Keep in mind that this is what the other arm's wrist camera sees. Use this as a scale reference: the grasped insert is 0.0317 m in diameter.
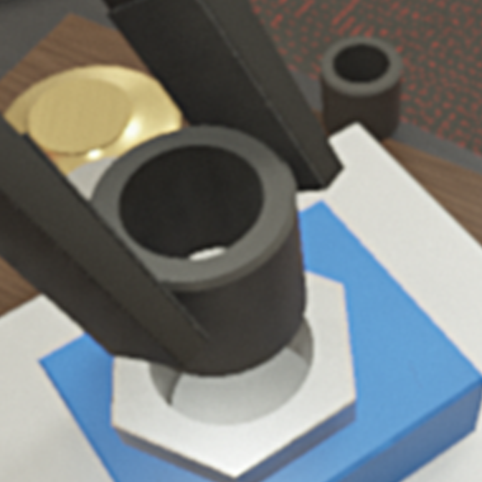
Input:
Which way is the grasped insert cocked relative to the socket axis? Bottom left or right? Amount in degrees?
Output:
0°

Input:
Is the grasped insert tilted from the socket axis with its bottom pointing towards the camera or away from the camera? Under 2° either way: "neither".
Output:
neither

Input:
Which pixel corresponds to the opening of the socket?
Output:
(231, 350)

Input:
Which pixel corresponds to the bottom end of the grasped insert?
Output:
(219, 299)

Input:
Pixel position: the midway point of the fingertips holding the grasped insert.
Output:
(228, 261)

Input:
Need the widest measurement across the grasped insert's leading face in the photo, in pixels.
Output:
179

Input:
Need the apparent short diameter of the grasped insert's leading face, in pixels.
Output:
147

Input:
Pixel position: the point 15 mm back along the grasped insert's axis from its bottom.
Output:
(204, 248)

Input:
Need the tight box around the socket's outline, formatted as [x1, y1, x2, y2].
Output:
[148, 281, 314, 425]

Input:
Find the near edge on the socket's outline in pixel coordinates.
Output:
(251, 422)

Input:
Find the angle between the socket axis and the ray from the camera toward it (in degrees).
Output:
32

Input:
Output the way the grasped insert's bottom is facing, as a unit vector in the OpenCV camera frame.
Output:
[0.02, 0.47, 0.88]

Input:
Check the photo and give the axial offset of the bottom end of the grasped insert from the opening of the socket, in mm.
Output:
15.1

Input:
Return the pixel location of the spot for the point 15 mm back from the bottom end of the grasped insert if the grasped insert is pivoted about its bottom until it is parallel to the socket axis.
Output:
(204, 247)

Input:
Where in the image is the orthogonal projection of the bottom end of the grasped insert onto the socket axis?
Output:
(219, 306)

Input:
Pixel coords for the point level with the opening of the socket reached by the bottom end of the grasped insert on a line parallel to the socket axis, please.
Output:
(231, 343)
